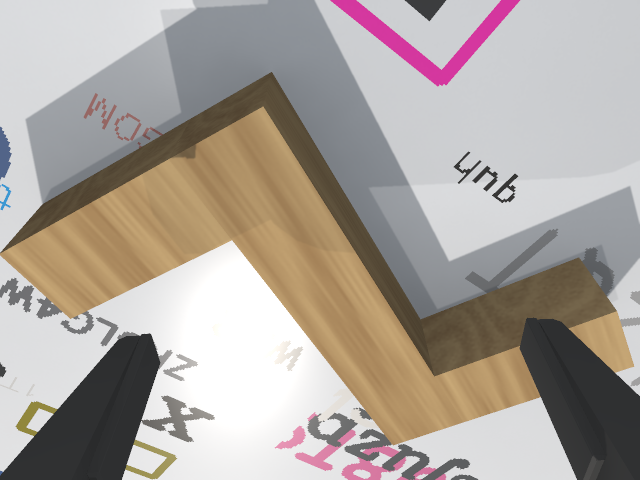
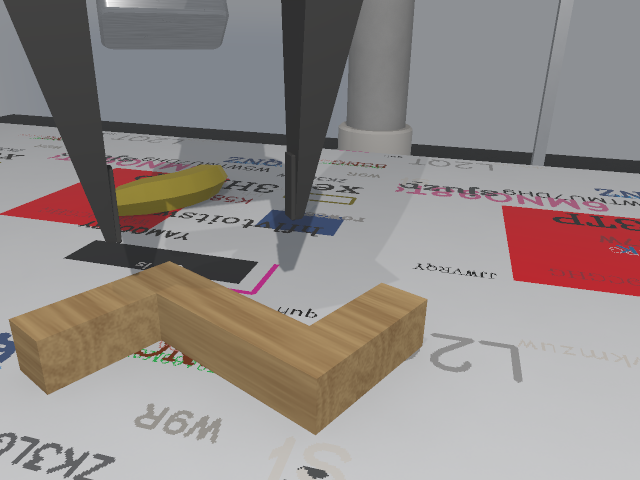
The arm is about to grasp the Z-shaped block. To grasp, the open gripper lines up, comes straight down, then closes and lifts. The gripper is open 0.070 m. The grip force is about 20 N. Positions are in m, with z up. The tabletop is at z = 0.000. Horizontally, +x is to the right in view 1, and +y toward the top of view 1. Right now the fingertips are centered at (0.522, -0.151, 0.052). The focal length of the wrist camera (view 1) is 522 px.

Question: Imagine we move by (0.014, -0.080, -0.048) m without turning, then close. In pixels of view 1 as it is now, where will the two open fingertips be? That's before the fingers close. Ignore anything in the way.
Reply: (268, 410) and (467, 402)

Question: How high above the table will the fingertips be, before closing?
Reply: 0.004 m

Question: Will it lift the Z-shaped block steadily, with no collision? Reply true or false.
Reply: false
